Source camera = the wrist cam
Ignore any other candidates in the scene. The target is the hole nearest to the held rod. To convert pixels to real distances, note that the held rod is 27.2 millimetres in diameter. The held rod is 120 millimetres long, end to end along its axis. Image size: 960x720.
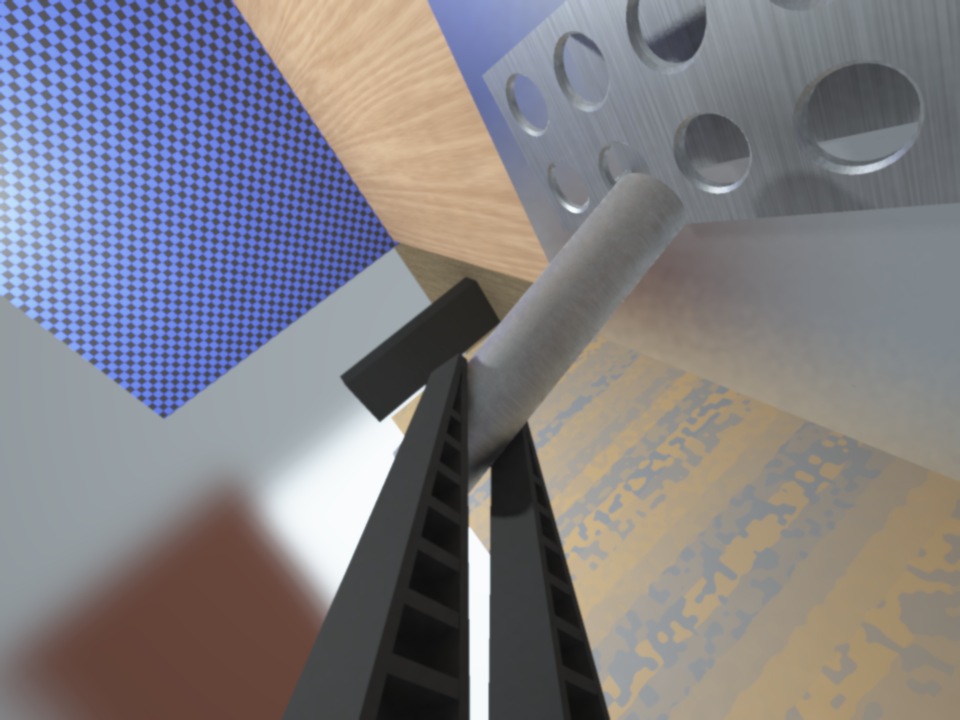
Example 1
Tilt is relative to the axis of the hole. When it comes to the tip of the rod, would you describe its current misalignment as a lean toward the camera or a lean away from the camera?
Toward
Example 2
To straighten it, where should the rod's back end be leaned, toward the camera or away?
It should be leaned toward the camera.
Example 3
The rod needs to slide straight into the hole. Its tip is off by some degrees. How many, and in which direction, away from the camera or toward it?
5 degrees, toward the camera.
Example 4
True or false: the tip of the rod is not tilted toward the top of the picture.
False
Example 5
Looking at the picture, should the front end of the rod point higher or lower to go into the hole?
lower
